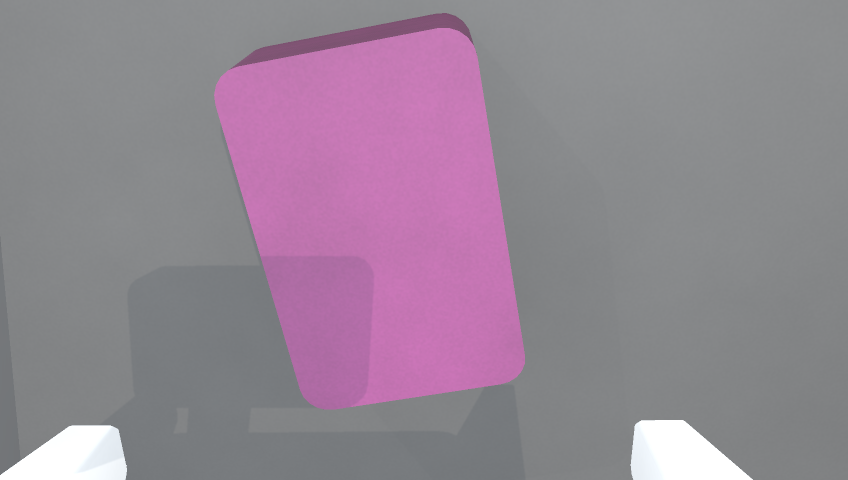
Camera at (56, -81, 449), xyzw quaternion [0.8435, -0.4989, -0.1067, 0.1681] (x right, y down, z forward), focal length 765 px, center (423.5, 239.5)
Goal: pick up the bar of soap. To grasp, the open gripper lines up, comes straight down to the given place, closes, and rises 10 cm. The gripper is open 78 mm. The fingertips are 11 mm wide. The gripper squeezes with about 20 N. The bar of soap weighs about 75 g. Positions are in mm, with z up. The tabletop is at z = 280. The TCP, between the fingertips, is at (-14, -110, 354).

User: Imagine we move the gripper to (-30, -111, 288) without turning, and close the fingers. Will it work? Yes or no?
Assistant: Yes
